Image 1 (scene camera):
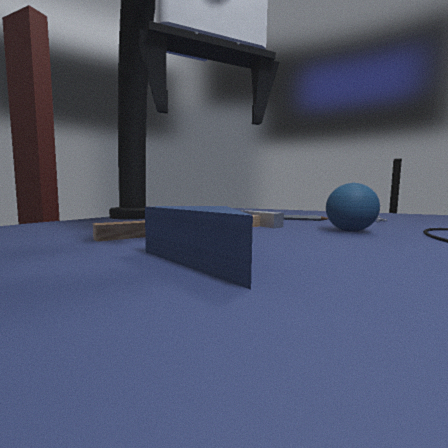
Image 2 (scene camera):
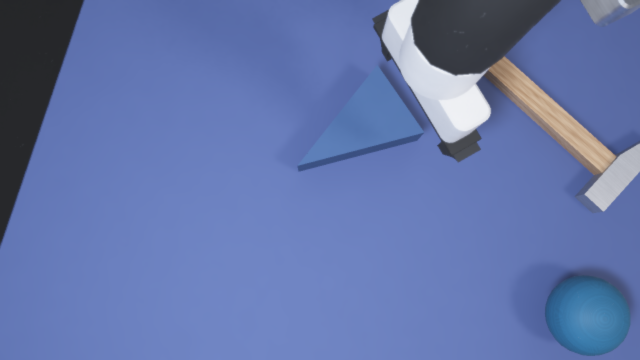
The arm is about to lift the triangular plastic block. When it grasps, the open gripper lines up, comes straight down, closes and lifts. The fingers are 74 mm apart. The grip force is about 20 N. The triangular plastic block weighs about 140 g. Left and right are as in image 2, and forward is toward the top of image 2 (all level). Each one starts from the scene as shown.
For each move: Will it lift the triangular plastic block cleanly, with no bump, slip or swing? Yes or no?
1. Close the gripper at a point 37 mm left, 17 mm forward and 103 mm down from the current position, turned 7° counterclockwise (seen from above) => No
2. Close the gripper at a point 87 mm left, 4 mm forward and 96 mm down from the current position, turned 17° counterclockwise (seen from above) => No
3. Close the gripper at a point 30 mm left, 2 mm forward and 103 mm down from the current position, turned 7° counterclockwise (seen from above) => Yes
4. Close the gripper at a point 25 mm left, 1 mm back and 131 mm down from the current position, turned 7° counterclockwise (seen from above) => No
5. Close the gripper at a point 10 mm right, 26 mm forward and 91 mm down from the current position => No
